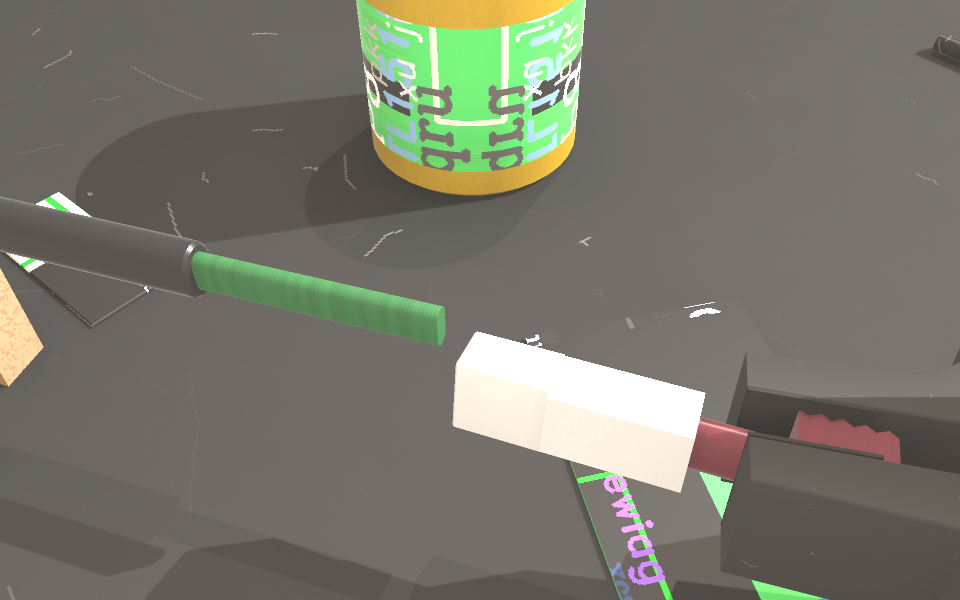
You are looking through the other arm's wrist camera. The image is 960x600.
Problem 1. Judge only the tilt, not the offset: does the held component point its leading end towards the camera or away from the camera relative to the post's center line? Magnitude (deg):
Away, 1°

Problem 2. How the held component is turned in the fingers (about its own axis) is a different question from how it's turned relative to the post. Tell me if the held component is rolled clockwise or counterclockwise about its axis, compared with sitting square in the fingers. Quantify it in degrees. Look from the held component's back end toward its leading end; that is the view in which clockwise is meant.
Clockwise, 1°

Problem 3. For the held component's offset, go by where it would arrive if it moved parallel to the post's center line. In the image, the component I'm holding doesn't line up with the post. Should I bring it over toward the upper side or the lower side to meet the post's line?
upper

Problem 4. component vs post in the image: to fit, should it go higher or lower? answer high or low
high

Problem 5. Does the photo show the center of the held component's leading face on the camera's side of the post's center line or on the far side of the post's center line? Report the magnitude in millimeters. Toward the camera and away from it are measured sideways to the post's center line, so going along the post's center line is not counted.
Far side, 4.7 mm

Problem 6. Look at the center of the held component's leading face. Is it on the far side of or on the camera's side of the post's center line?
Far side

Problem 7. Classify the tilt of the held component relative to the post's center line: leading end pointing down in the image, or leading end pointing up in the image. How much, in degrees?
Up, 2°

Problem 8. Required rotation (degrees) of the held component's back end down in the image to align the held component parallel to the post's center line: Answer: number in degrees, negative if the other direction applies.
-2

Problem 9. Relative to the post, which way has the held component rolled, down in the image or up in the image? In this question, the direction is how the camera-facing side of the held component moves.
Up
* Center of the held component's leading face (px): (463, 378)
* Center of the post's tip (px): (441, 326)
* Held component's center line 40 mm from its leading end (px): (698, 444)
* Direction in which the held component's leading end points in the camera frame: [-0.94, -0.24, 0.25]
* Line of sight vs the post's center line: 75°
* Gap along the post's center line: 4.8 mm
